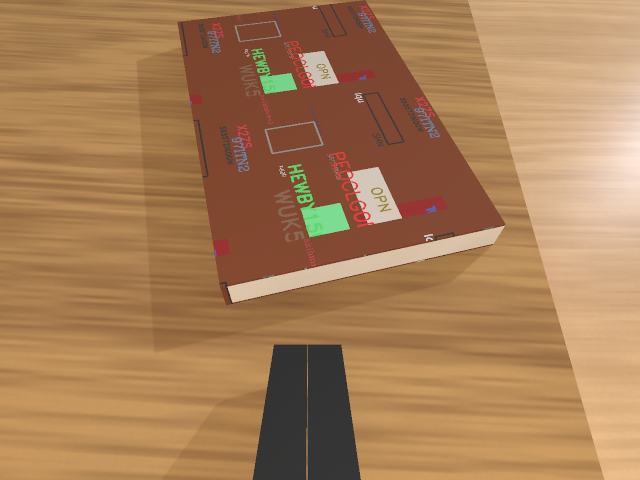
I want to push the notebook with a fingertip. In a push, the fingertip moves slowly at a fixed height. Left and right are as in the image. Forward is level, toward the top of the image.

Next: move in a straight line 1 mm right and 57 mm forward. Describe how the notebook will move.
It slides along with almost no turn.

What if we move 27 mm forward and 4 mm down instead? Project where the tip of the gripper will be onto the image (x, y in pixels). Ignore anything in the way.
[308, 281]

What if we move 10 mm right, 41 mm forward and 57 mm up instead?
[355, 104]
